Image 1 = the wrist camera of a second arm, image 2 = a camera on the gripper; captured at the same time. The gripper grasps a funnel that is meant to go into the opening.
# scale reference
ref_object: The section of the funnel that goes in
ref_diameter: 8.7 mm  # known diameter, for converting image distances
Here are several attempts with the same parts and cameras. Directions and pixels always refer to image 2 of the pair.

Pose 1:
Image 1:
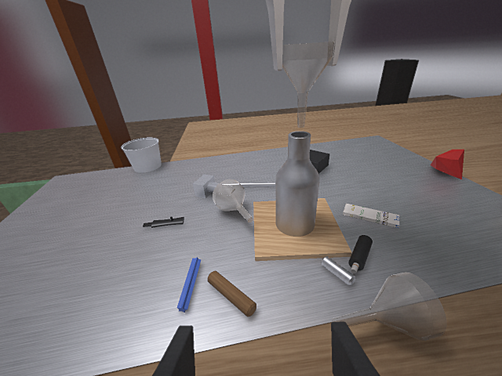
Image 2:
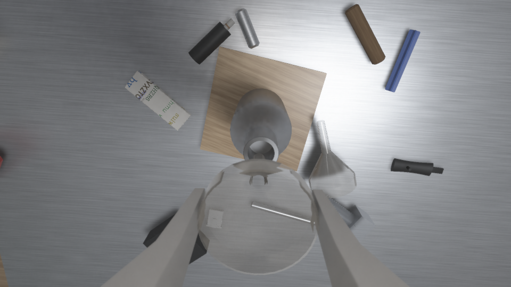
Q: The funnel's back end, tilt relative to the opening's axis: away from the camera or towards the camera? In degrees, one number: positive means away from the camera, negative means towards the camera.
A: 0

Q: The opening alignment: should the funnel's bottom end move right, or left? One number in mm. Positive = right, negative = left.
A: 1.3

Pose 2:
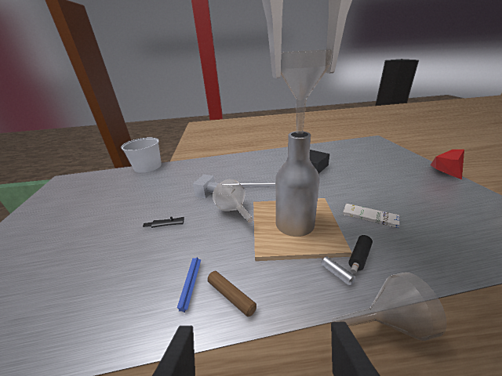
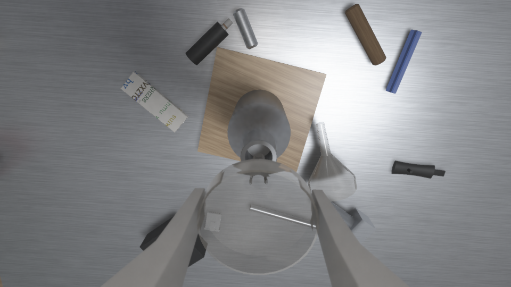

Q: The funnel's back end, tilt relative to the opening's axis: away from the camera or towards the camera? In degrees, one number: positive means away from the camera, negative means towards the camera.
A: 0

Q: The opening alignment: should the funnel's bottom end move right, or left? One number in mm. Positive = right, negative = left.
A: 0.0

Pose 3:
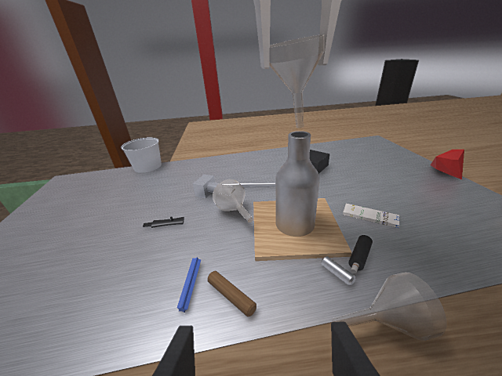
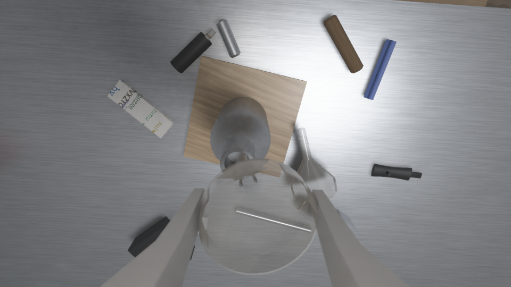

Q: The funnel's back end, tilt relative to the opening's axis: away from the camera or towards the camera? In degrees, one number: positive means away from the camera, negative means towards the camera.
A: -2

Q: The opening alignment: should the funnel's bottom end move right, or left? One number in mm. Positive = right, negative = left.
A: -2.3

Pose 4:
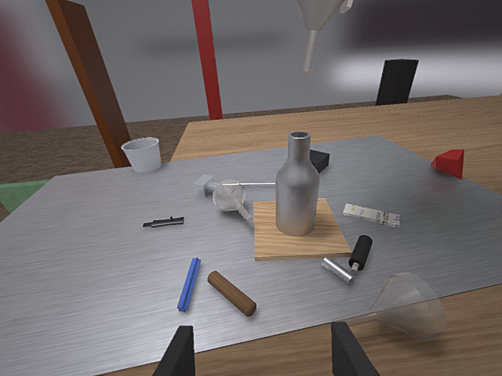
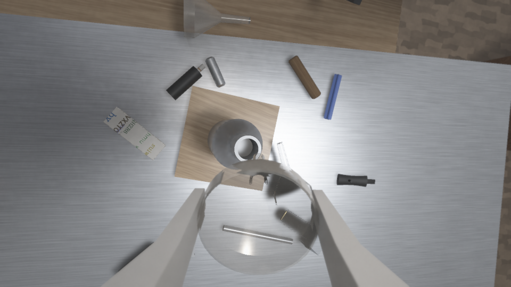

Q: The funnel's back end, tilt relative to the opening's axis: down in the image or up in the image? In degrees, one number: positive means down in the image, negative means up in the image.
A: 14

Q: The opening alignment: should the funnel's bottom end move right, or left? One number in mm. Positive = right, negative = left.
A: 4.1
